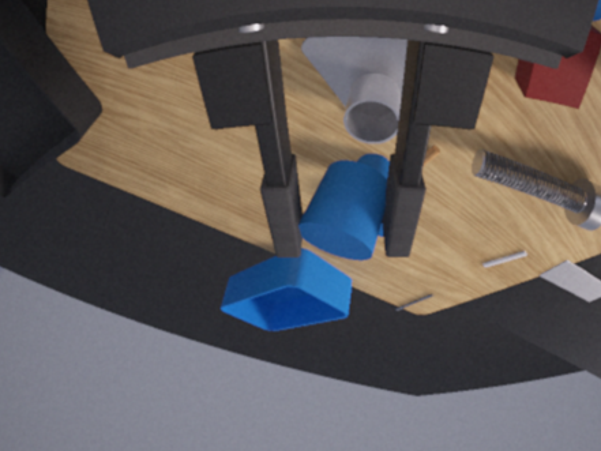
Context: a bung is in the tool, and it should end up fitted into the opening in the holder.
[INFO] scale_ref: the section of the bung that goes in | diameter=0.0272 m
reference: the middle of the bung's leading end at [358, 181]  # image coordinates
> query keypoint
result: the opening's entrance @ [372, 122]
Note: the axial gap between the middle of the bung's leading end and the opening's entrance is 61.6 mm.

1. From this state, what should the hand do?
Tilt the bung's back end 12 degrees right and 14 degrees closer to the camera, pivoting on its leading end. Move the bung 0.0028 m right and 0.0153 m farther from the camera. Then guide it straight in.
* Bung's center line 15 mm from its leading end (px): [345, 213]
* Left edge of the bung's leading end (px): [327, 171]
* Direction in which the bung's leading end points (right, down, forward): [0.34, -0.92, 0.18]
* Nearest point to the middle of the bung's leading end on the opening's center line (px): [362, 206]
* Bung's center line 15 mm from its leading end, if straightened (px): [354, 210]
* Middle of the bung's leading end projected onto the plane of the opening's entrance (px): [369, 98]
